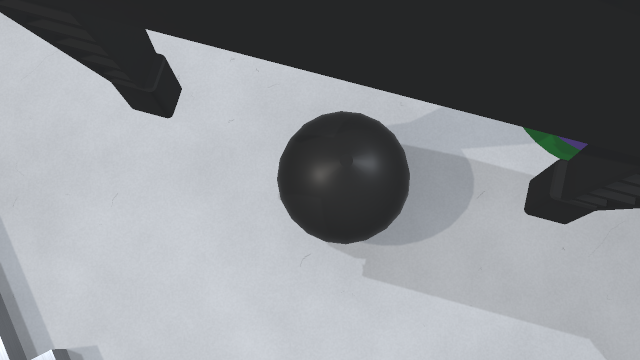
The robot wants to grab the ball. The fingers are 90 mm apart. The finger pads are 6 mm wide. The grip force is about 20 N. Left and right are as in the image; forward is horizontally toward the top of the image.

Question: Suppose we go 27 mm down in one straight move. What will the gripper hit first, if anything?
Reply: Nothing
